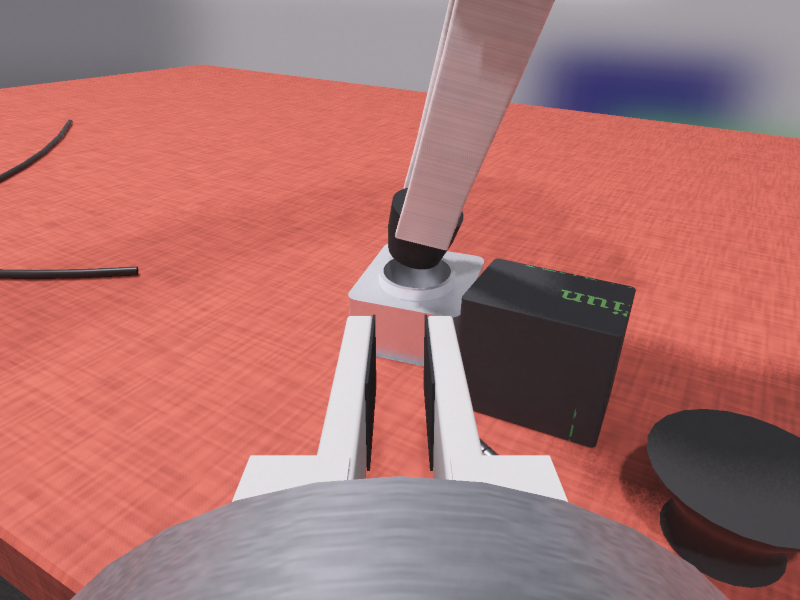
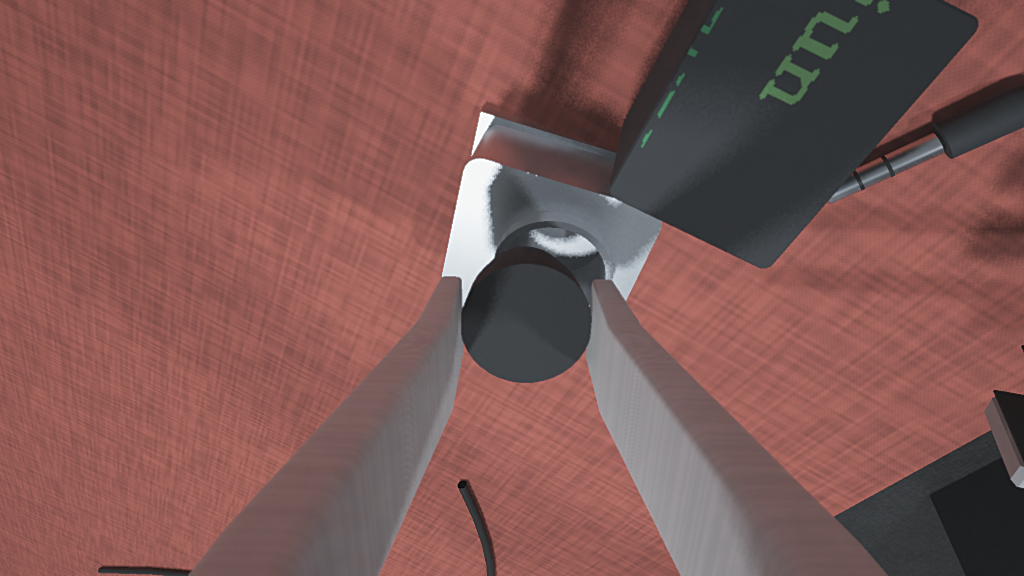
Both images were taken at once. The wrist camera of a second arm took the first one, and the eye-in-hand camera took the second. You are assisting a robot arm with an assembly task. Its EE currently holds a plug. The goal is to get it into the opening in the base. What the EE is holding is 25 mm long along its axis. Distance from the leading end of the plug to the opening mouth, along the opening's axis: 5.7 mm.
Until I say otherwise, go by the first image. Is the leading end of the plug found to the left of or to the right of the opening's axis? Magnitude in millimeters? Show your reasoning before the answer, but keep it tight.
Leading end at [414, 251], opening at [417, 270]
Gap along the axis ≈ 5.7 mm
Pushed straight in, it lands at [414, 262]
Its miss has a component of 2.9 px to the left
Scale that way ≈ 2.13 px/mm
Offset = 2.9 / 2.13 = 1.4 mm
So: 1.4 mm left
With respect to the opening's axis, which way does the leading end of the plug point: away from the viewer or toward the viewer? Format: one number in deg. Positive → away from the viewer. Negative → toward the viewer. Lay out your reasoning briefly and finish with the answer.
Leading end at [414, 251]
10 mm back along its center line: [419, 234]
If it were straight, that would be at [414, 232]
The difference has a component of 1.5 px toward the viewer
At about 0.98 px/mm, that's 1.5 / 0.98 = 1.5 mm
Its tail end leans asin(1.5 / 10) = 9° that way, so its leading end points away from the viewer
So: 9
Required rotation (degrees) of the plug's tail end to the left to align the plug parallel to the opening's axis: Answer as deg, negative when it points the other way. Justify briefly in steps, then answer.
Leading end at [414, 251]
10 mm back along its center line: [419, 234]
If it were straight, that would be at [414, 232]
The difference has a component of 5.0 px to the right
At about 2.18 px/mm, that's 5.0 / 2.18 = 2.3 mm
Its tail end leans asin(2.3 / 10) = 13° that way, so its leading end points to the left
So: 13
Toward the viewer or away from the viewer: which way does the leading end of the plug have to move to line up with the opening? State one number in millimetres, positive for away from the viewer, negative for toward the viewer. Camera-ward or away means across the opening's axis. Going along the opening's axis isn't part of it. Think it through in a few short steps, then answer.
The first image: leading end at [414, 251], opening at [417, 270]
The second image: leading end at [524, 288], opening at [551, 274]
Let g be the gap along the axis, d the offset away from the first image's camera, and s the offset to the right in the first image
s ≈ -1.4 mm
In the first image it looks 8.6 mm out along the axis: 0.87 g + 0.5 d = 8.6
In the second image it looks -7.2 mm across the axis (right is positive): -0.99 d - 0.13 s = -7.2
Solving: g = 5.6 mm, d = 7.5 mm
So: -7.5
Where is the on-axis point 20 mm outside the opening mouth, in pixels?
[417, 231]
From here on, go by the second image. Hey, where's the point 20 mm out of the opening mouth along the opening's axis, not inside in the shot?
[545, 316]
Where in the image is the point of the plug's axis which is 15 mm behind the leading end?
[525, 309]
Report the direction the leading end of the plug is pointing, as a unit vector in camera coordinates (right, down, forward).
[0.01, -0.38, 0.93]
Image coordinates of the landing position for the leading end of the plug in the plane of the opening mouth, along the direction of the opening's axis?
[527, 277]
